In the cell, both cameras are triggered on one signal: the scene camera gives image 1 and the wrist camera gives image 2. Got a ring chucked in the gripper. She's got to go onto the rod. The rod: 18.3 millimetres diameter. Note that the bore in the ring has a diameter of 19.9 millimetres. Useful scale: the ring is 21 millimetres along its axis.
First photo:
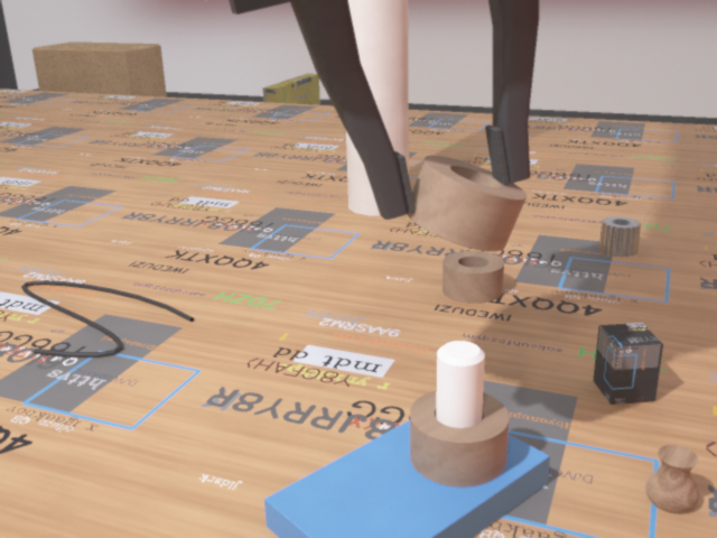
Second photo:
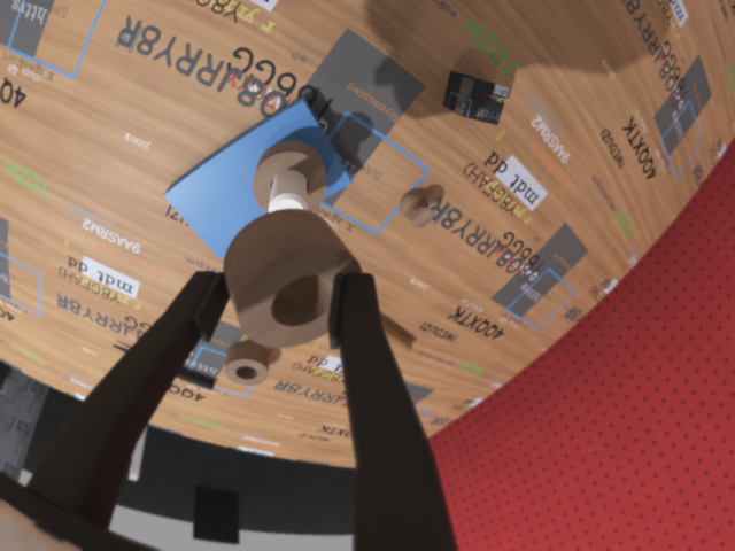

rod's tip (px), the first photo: (461, 349)
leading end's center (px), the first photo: (455, 227)
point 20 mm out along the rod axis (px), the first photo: (462, 302)
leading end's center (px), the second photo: (281, 260)
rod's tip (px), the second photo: (288, 213)
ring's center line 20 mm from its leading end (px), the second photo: (302, 300)
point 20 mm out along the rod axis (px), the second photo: (287, 236)
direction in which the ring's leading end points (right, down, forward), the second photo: [-0.48, -0.61, 0.64]
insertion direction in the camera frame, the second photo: [-0.17, -0.61, 0.78]
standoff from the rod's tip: 48 mm
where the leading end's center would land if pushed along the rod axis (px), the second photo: (284, 197)
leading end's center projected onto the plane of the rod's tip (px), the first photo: (452, 340)

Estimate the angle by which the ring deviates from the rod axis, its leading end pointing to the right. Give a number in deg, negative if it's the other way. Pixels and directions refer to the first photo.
-19

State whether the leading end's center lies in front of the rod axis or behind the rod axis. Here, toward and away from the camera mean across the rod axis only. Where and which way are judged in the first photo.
behind

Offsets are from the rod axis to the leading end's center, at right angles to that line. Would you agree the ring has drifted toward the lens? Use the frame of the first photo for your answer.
No

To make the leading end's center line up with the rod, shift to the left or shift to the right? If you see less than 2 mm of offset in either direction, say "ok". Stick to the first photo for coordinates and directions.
right

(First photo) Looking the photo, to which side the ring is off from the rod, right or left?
Left

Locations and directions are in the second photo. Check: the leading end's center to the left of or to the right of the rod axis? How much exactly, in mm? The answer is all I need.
left, 2 mm

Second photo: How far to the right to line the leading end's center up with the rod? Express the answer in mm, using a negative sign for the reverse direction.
2

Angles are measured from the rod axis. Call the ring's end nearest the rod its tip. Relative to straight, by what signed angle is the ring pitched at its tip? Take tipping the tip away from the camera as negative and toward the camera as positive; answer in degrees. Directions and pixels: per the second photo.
+2°
